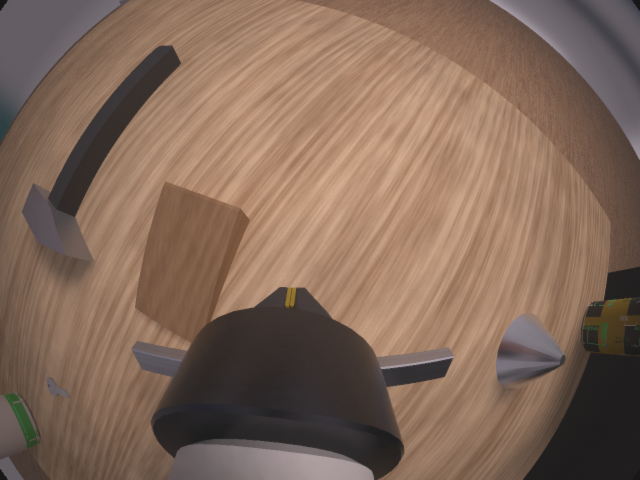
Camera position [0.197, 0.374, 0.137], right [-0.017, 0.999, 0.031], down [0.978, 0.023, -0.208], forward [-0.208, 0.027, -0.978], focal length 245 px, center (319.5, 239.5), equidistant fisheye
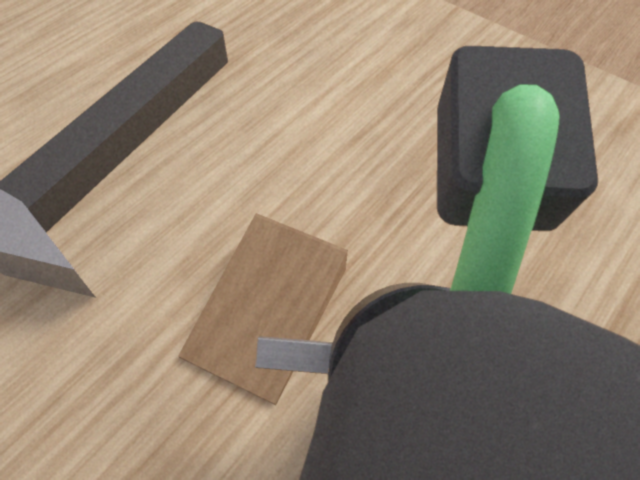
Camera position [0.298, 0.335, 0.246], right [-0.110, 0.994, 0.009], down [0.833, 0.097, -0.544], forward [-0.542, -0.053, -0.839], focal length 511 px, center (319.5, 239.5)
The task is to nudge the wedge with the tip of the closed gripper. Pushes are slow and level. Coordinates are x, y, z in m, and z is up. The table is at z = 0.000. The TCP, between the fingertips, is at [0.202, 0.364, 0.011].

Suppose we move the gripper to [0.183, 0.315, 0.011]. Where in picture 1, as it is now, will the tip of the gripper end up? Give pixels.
[206, 260]

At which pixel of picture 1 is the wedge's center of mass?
[187, 249]

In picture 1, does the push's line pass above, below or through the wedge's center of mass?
Through it

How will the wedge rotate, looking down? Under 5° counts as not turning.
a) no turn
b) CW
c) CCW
a

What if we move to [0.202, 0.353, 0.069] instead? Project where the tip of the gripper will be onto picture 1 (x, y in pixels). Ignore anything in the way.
[236, 305]
